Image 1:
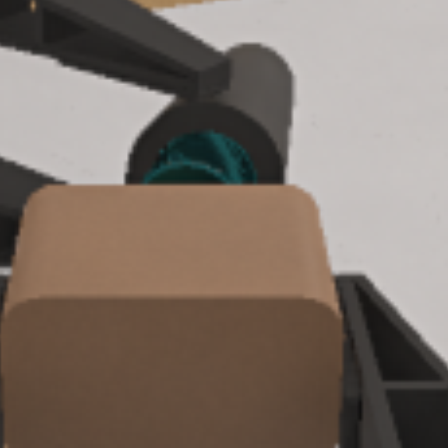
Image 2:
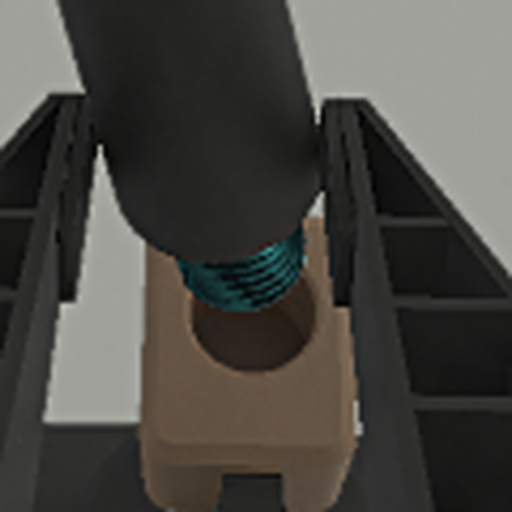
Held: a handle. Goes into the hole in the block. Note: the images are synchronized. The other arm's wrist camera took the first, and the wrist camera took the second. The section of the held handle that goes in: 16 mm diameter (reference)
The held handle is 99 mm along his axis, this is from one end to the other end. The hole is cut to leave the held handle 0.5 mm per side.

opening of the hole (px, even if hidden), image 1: [195, 282]
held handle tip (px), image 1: [186, 218]
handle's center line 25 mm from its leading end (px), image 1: [207, 175]
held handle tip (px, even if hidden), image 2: [242, 255]
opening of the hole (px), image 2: [252, 309]
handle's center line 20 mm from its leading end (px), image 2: [219, 172]
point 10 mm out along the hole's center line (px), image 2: [255, 285]
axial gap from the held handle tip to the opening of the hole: 23.3 mm
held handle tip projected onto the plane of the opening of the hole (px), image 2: [238, 315]
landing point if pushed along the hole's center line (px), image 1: [188, 296]
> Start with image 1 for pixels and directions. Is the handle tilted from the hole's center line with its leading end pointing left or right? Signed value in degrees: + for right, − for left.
-7
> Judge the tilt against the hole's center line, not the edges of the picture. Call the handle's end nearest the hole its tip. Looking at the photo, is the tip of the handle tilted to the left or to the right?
To the left.
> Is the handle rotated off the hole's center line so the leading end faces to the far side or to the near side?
near side
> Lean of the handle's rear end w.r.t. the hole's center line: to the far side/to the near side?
far side
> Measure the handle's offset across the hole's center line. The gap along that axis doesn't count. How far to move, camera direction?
1.9 mm toward the camera.
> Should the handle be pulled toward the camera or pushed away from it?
pulled
